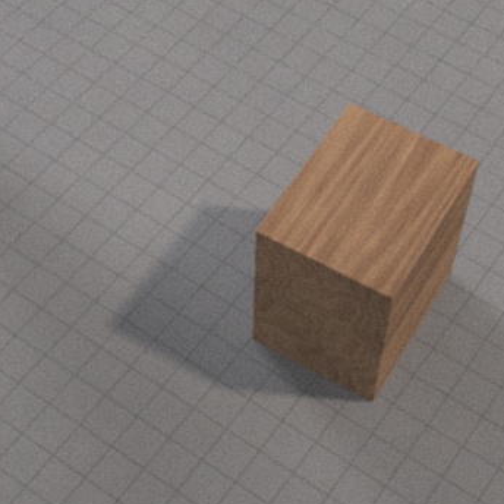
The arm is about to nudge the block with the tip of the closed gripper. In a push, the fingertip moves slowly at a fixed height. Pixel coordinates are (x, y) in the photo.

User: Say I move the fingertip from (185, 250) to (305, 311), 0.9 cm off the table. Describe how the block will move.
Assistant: It slides, and turns counterclockwise by about 30° (seen from above).

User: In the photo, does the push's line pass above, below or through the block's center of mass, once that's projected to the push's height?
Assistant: Below it

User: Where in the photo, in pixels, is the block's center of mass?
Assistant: (361, 254)

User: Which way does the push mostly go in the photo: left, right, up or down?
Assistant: right
